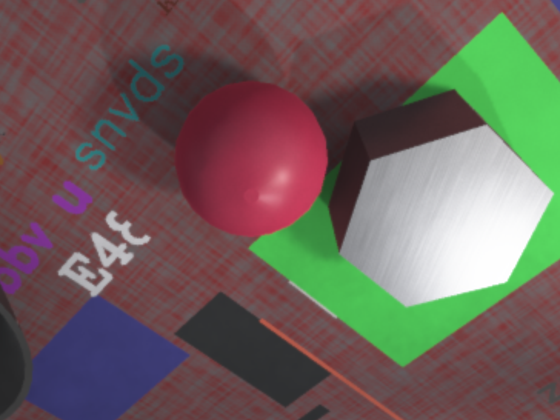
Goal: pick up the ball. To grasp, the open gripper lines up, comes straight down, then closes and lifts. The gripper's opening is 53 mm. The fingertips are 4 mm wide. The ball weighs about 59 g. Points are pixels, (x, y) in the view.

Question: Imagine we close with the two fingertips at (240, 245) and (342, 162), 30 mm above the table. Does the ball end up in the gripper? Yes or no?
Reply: No
